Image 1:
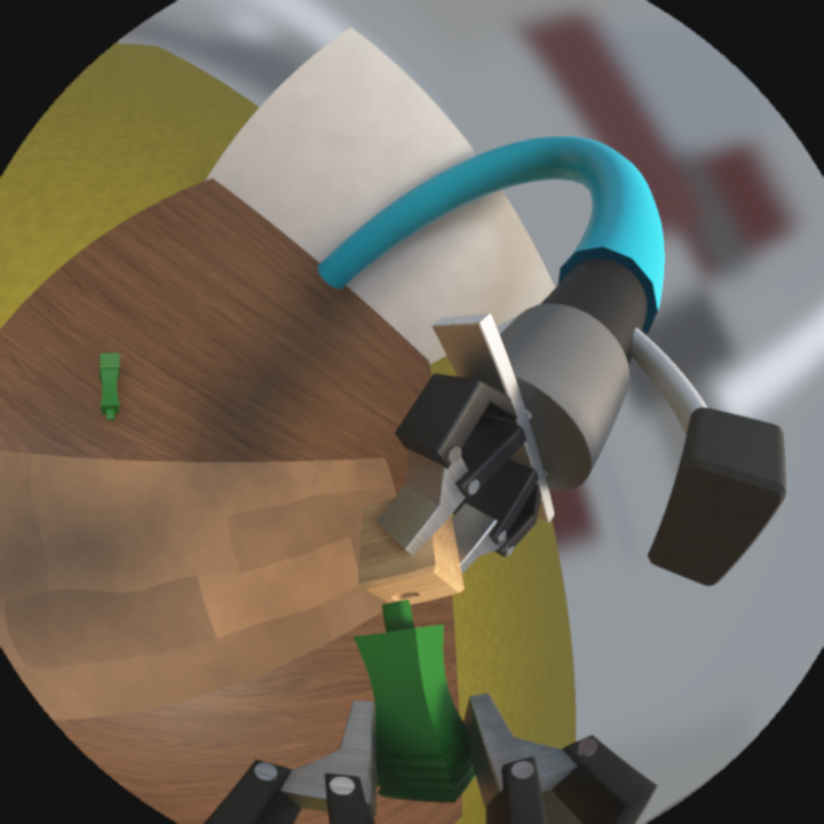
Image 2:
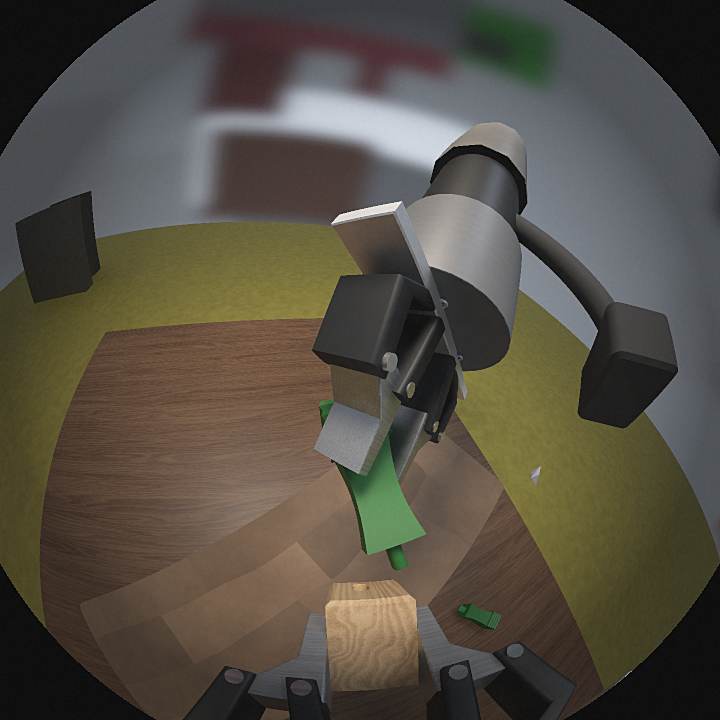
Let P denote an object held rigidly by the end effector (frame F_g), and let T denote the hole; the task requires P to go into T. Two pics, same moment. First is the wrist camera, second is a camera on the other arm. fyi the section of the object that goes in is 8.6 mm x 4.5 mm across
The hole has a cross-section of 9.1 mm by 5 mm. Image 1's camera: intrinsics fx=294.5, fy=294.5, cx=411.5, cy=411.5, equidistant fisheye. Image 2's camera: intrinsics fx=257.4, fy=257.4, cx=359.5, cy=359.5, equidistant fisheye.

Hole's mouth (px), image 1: (405, 596)
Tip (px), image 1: (395, 602)
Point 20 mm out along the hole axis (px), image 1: (408, 652)
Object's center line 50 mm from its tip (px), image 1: (426, 758)
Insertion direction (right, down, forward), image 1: [-0.05, -0.54, 0.84]
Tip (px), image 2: (400, 567)
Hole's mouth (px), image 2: (360, 587)
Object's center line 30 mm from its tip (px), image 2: (371, 485)
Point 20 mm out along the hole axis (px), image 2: (357, 532)
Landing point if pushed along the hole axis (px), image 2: (401, 585)
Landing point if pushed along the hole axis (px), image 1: (394, 581)
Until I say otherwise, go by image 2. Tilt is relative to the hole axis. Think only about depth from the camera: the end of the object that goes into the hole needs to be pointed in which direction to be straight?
Toward the camera
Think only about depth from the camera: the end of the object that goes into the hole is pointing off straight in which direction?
Away from the camera
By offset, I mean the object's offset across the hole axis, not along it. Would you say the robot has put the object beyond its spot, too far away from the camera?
No
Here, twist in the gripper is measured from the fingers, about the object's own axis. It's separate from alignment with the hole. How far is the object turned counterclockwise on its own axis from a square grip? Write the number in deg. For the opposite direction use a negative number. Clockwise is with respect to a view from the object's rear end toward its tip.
+30
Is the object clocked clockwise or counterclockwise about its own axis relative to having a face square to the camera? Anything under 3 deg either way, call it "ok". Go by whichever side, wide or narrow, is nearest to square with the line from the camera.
Counterclockwise
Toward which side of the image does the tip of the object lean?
Right
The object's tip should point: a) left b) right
a
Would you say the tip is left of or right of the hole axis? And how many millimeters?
Right, 13.0 mm
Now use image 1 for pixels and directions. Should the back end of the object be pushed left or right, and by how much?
Left, 7°
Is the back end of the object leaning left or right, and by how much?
Right, 7°
